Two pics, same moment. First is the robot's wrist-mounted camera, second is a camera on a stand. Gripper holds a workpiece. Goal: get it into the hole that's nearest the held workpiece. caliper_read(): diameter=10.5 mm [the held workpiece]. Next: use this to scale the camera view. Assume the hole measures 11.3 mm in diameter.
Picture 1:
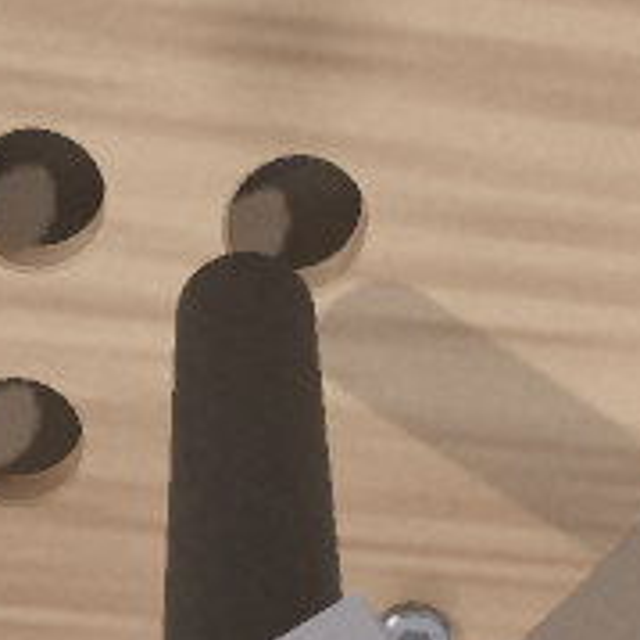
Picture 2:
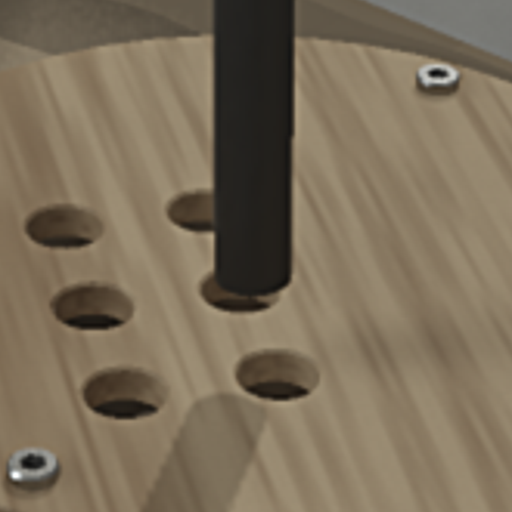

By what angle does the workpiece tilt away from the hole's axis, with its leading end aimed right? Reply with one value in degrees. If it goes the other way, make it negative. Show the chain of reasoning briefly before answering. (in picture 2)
Leading end at (253, 276)
30 mm back along its center line: (253, 76)
If it were straight, that would be at (260, 80)
The difference has a component of 6.6 px left
At about 7.88 px/mm, that's 6.6 / 7.88 = 0.8 mm
Its rear end leans asin(0.8 / 30) = 2° that way, so its leading end points right
Answer: 2
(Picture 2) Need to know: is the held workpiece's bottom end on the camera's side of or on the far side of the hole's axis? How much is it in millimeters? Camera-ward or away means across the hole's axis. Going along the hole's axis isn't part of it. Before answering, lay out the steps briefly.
Picture 2: leading end at (253, 276), hole at (278, 373)
Picture 1: leading end at (245, 318), hole at (297, 226)
Let g be the gap along the axis, d the offset away from picture 2's camera, and s the offset to the right in picture 2
s ≈ -3.8 mm
In picture 2 it looks 12.9 mm out along the axis: 0.81 g + 0.58 d = 12.9
In picture 1 it looks -5.2 mm across the axis (right is positive): -0.82 d + 0.57 s = -5.2
Solving: g = 13.3 mm, d = 3.7 mm
Answer: far side, 3.7 mm
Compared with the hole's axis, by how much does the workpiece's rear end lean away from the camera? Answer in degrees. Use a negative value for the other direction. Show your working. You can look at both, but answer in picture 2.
If it were straight, the workpiece would be seen about 56° from end-on
It's seen about 58° from end-on
Its rear end leans 58 - 56 = 2° away from the camera, so its leading end points towards the camera
Answer: 2
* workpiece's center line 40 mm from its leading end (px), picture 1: (253, 590)
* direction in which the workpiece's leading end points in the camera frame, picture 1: [0.01, -0.55, 0.83]
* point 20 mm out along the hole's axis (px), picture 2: (283, 250)
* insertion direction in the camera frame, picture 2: [-0.01, 0.83, 0.56]
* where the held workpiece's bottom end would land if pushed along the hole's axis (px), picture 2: (250, 357)
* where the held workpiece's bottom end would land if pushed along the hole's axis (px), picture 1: (236, 253)
